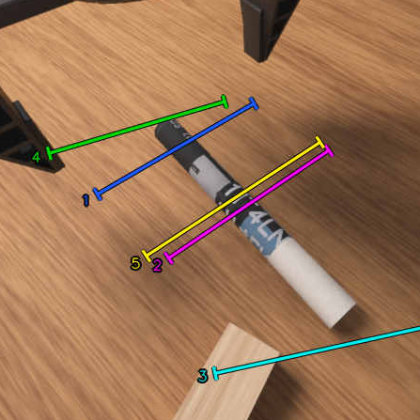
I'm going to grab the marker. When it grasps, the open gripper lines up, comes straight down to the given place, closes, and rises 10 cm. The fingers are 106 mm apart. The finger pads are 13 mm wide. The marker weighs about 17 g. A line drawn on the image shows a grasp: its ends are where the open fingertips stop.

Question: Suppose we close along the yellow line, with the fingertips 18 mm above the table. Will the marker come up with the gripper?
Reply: No
